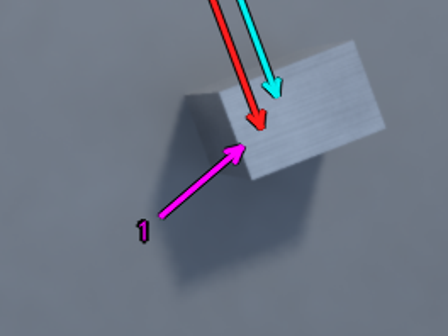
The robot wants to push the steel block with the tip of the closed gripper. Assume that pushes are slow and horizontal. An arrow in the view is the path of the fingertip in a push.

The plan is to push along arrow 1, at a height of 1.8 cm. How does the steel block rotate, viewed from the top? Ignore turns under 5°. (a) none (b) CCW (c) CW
a
